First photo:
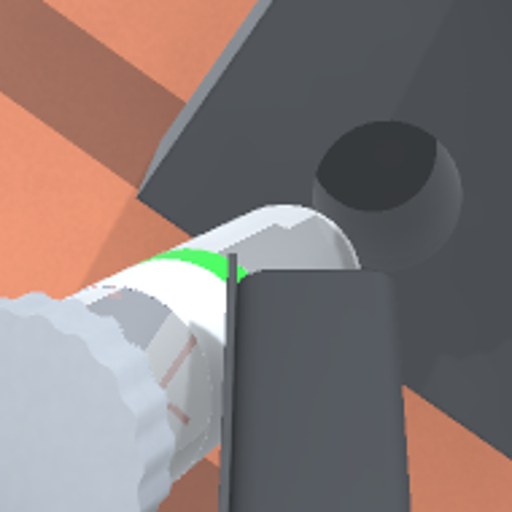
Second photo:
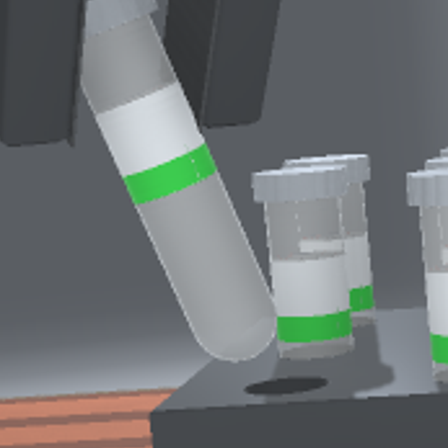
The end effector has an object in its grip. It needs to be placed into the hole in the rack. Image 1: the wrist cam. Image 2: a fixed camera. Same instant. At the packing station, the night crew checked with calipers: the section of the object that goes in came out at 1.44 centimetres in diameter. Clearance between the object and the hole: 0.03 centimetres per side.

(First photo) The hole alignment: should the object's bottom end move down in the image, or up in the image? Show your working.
Tip at [305, 270], hole at [387, 195]
Gap along the axis ≈ 7.3 mm
Pushed straight in, it lands at [304, 252]
Its miss has a component of 57.0 px down in the image
Scale that way ≈ 10.01 px/mm
Offset = 57.0 / 10.01 = 5.7 mm
Answer: up
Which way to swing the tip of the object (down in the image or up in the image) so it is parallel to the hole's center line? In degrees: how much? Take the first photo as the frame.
up, 3°
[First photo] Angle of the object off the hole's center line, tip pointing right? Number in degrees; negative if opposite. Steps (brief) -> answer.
Tip at [305, 270]
50 mm back along its center line: [94, 404]
If it were straight, that would be at [315, 457]
The difference has a component of 222.2 px left
At about 14.94 px/mm, that's 222.2 / 14.94 = 14.9 mm
Its tail end leans asin(14.9 / 50) = 17° that way, so its tip points right
Answer: +17
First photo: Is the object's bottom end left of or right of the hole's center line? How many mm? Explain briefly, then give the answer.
Tip at [305, 270], hole at [387, 195]
Gap along the axis ≈ 7.3 mm
Pushed straight in, it lands at [304, 252]
Its miss has a component of 82.5 px left
Scale that way ≈ 9.93 px/mm
Offset = 82.5 / 9.93 = 8.3 mm
Answer: left, 8.3 mm
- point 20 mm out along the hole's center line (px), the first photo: [401, 241]
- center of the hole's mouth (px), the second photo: [286, 385]
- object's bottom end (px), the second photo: [251, 356]
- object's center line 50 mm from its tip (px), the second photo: [127, 77]
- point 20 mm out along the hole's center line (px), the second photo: [274, 272]
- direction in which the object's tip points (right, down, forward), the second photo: [0.35, 0.89, 0.28]
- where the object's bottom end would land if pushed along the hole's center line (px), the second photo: [255, 398]
